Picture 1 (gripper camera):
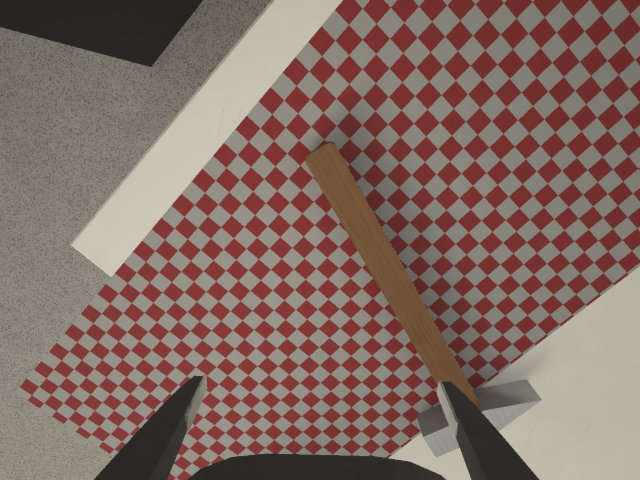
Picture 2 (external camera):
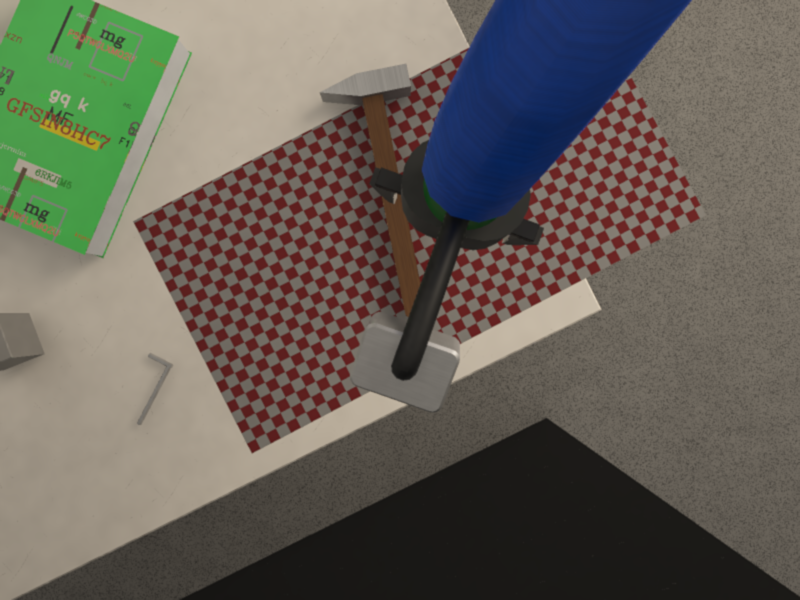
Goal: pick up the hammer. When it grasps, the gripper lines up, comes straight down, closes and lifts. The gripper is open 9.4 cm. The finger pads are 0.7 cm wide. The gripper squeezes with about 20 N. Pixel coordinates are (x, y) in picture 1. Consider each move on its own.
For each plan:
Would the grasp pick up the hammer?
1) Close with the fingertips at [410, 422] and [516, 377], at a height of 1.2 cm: Yes
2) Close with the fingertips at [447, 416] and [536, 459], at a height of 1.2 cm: No
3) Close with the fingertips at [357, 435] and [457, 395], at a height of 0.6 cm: No
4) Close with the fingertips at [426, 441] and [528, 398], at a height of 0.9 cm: No
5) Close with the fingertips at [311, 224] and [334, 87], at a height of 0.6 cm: No
